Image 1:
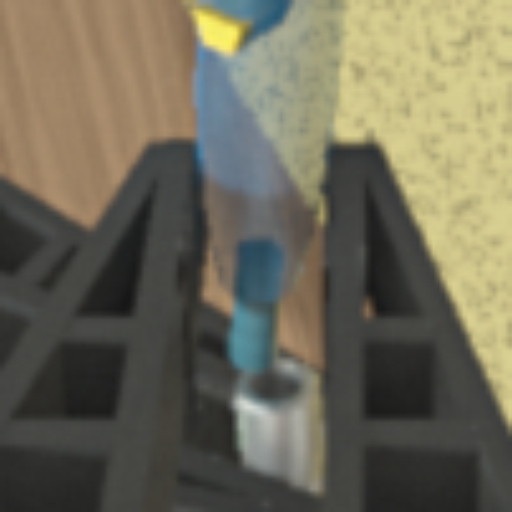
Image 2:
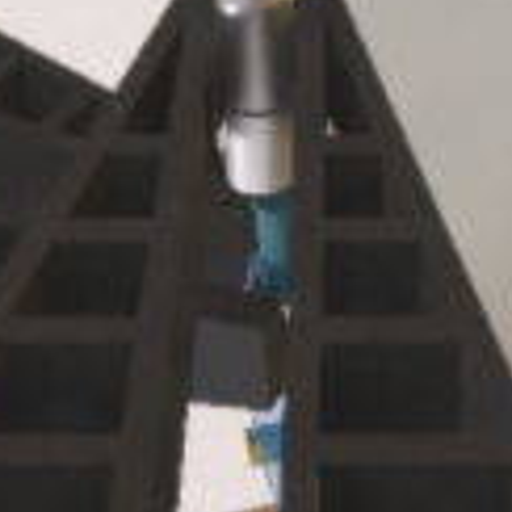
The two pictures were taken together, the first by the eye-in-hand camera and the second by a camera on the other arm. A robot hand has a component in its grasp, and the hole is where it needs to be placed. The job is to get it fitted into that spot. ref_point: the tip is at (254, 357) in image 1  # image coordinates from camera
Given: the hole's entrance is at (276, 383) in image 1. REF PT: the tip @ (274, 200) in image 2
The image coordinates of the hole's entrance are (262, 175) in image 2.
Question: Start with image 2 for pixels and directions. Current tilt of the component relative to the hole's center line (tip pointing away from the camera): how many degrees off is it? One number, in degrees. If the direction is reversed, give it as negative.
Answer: -6

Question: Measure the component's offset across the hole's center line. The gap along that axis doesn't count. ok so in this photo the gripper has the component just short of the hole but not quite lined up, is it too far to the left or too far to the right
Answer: too far to the right

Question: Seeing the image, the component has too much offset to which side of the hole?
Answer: The right

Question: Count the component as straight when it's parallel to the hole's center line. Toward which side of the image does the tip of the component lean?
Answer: Left

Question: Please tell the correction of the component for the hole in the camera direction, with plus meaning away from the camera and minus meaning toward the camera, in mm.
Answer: +3.1 mm

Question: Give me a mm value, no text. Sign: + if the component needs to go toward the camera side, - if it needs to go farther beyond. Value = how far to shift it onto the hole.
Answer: -3.1
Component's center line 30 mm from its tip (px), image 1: (267, 79)
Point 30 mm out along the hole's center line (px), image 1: (246, 106)
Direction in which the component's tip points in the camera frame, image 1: [-0.07, 0.86, 0.51]
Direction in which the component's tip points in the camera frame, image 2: [-0.08, -0.84, -0.54]
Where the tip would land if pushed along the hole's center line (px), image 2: (273, 191)
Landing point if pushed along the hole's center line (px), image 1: (255, 366)

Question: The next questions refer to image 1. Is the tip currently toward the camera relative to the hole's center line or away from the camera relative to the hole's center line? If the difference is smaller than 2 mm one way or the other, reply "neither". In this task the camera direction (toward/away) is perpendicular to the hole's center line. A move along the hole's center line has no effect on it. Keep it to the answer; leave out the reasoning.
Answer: Away

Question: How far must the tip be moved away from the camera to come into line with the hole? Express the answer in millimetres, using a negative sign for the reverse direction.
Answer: -2.8
